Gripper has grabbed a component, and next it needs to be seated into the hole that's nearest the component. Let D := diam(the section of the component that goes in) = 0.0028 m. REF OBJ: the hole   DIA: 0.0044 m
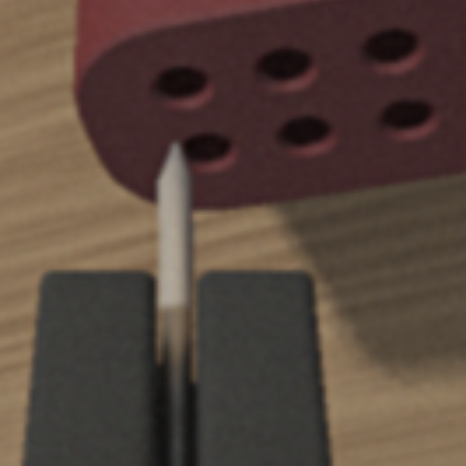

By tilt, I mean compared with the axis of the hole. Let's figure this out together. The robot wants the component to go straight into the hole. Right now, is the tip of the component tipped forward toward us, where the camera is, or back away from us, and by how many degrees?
Back away from us, 4 degrees.
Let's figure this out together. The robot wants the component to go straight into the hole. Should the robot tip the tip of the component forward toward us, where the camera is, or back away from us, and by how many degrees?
Forward toward us, 4 degrees.
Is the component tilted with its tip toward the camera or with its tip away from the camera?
It's tilted 4° with its tip away from the camera.
